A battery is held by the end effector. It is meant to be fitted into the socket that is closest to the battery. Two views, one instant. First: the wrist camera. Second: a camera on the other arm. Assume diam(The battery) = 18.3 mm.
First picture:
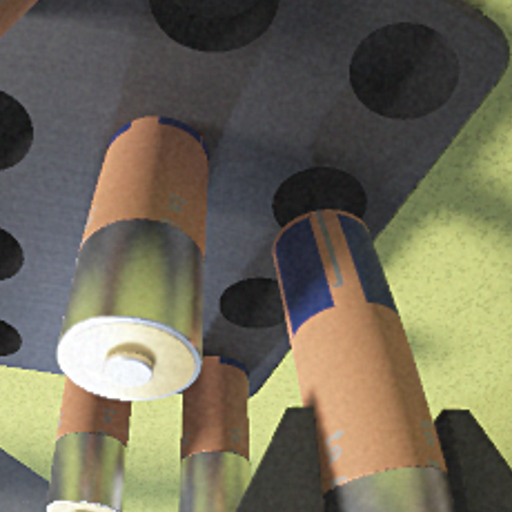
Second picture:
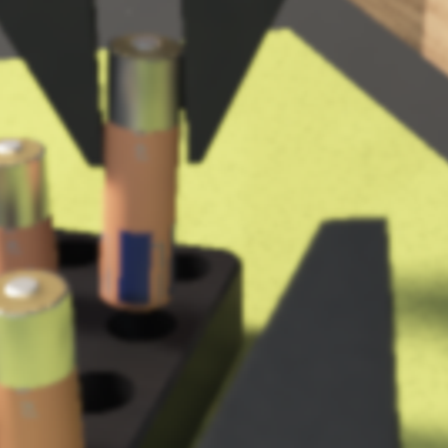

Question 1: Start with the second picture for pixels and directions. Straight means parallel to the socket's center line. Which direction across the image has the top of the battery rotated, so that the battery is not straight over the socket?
Right

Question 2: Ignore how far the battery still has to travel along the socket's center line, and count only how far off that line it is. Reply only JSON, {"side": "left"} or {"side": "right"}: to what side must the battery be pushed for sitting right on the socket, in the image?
{"side": "right"}

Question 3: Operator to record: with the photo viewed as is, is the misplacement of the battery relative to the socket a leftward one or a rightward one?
Leftward

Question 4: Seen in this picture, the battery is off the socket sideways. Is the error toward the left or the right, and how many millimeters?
Toward the left, 0.8 mm

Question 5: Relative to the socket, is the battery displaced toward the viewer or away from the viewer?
Toward the viewer

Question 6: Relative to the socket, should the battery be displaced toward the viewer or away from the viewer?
Away from the viewer

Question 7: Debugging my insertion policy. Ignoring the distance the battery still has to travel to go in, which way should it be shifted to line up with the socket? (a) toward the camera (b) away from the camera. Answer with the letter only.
b
